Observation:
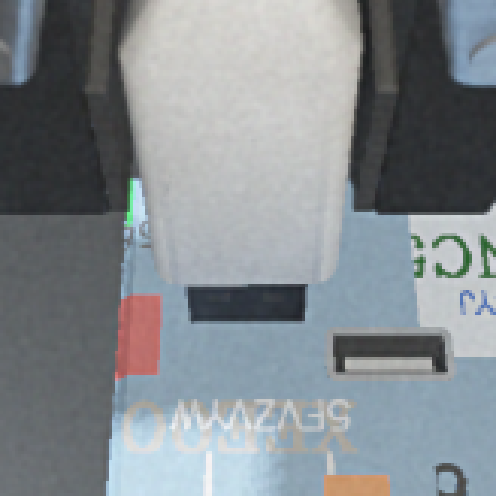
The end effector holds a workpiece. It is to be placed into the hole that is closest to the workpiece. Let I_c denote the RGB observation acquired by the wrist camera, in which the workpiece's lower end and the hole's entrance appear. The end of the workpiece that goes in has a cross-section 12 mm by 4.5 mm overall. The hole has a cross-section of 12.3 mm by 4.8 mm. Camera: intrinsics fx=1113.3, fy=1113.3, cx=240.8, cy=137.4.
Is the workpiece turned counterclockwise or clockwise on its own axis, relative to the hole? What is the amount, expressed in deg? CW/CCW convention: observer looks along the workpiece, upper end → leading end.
0°
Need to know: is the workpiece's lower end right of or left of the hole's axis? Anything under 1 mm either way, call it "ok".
Left
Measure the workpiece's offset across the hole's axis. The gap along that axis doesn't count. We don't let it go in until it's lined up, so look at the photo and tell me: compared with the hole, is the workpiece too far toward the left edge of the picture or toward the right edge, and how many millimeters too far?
Toward the left edge, 15.7 mm
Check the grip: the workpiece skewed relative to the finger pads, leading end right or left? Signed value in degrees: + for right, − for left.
1
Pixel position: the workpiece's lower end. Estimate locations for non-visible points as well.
[247, 303]
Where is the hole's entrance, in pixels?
[389, 353]
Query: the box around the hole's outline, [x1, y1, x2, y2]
[332, 333, 447, 374]
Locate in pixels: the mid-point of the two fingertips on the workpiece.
[241, 143]
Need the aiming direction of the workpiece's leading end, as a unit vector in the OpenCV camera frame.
[0.02, 0.58, 0.82]
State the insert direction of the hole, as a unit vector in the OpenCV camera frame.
[0.00, 0.58, 0.82]
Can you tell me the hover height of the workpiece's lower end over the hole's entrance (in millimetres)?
8.0 mm
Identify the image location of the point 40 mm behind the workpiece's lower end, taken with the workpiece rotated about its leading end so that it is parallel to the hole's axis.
[249, 61]
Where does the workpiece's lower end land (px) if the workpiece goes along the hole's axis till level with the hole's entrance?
[247, 336]
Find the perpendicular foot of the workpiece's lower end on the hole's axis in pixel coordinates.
[397, 321]
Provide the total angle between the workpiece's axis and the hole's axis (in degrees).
1°
